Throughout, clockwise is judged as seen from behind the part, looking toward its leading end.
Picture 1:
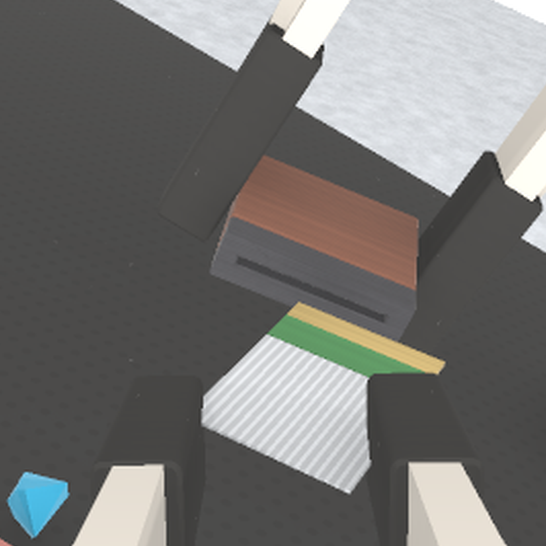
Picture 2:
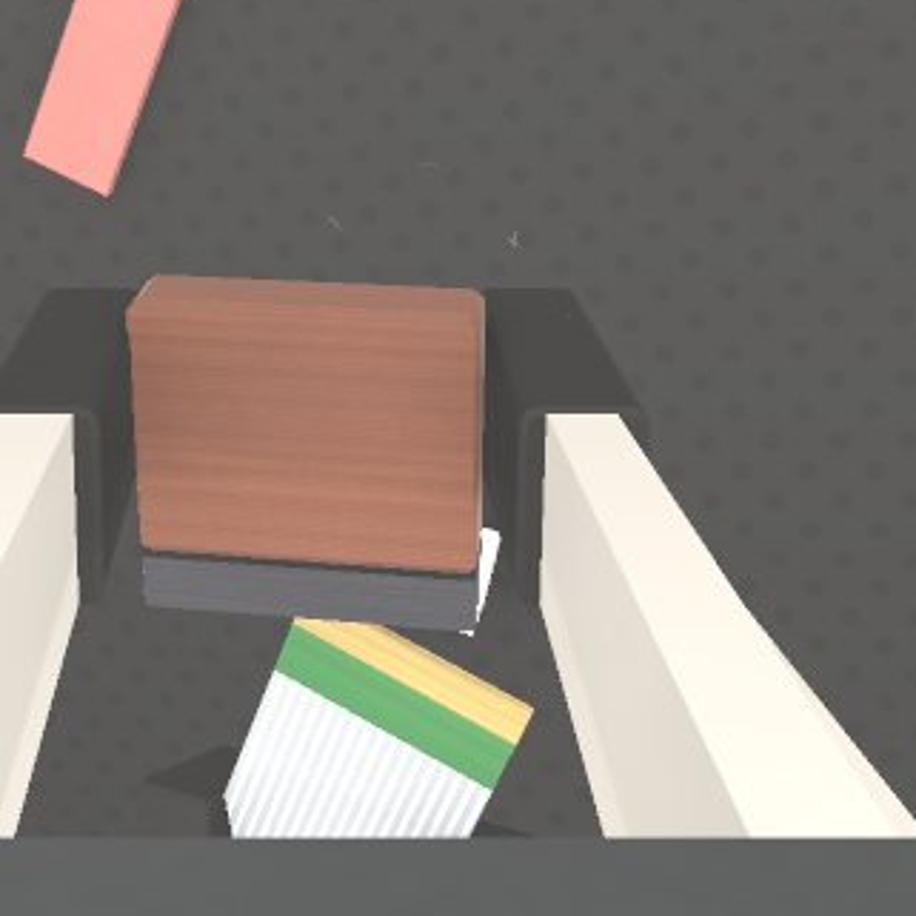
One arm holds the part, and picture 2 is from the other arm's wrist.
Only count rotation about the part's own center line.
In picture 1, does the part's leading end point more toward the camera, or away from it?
away
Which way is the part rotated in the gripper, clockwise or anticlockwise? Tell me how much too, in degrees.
clockwise, 11°
